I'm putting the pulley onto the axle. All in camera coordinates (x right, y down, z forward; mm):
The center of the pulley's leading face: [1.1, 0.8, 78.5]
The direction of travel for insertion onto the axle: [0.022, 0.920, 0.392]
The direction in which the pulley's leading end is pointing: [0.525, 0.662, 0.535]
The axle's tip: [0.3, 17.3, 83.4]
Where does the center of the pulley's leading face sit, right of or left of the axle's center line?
right

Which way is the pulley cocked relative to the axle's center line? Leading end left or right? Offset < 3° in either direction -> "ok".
right

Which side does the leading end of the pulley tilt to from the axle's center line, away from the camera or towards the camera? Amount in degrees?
away, 16°

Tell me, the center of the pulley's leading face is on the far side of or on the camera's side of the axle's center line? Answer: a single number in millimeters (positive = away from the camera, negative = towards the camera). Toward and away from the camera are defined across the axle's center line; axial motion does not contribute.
2.0
